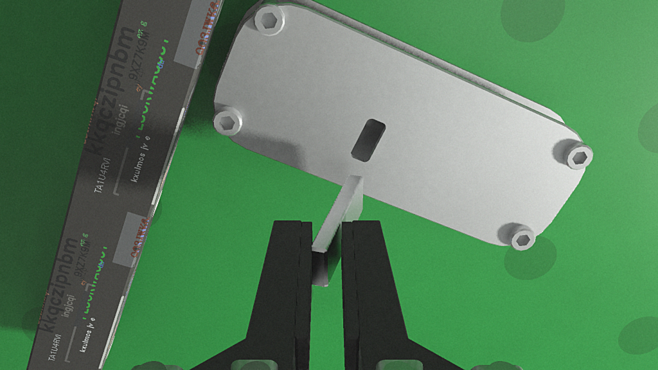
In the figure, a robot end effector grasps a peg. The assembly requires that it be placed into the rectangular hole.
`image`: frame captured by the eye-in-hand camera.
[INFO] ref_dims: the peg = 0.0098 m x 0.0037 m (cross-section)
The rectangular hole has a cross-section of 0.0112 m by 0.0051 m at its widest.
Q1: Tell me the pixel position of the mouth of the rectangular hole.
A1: (368, 140)

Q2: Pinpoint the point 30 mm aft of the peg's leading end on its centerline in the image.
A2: (319, 266)

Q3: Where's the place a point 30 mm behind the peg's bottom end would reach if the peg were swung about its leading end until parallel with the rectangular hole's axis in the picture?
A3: (369, 262)

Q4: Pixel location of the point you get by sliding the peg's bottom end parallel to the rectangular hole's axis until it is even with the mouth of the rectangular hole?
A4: (353, 178)

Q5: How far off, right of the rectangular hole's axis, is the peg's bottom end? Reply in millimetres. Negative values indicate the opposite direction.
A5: -6

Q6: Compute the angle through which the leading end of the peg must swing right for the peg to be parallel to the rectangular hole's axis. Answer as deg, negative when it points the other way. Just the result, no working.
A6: -20

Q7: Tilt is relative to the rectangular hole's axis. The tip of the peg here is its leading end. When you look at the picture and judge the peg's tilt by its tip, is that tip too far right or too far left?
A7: The tip is too far right.

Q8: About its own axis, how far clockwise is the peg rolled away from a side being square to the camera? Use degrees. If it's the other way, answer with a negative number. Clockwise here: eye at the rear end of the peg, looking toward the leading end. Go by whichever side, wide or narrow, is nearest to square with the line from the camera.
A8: -21

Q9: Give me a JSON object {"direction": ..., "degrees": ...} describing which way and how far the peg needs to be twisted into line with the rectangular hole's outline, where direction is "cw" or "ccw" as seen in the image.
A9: {"direction": "cw", "degrees": 25}

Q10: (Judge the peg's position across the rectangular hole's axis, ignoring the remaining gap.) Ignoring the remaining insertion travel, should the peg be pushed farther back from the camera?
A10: No.
